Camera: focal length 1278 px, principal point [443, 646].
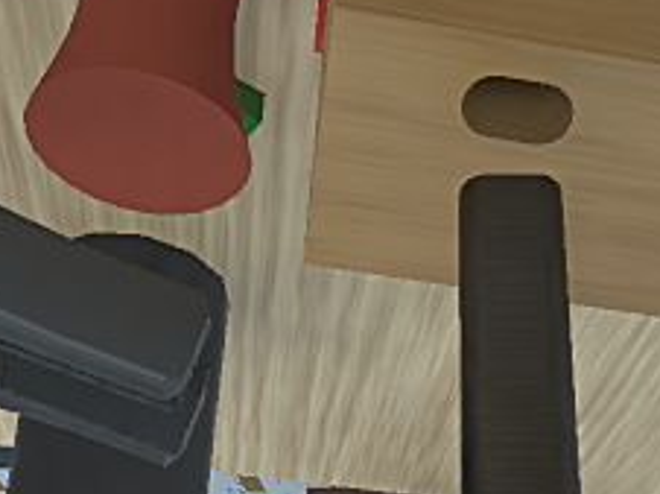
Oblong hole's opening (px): [517, 111]
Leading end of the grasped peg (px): [510, 195]
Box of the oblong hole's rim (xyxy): [461, 75, 573, 145]
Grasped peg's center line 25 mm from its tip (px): [514, 320]
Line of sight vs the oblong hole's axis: 31°
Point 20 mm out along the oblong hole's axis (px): [523, 190]
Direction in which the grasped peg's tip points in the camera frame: [0.00, -0.88, 0.48]
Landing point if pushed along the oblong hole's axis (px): [507, 149]
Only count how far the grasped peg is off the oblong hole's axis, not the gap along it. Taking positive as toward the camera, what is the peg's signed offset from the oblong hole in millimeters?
-6 mm
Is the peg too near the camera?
No
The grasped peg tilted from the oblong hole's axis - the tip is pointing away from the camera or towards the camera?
Towards
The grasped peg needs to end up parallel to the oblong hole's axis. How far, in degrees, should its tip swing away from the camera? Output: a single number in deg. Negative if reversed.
+7
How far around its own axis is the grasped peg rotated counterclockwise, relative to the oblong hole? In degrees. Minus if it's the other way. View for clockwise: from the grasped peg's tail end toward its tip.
+11
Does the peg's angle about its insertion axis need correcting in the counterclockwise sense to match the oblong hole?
No.
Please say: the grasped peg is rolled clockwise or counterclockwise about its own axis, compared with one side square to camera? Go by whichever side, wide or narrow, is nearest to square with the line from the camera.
Clockwise
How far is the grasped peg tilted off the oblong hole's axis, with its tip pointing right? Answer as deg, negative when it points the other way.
+1
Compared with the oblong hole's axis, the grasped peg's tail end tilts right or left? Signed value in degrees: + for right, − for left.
-1
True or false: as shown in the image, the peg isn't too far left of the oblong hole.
False
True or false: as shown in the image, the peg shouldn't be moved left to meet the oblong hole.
True
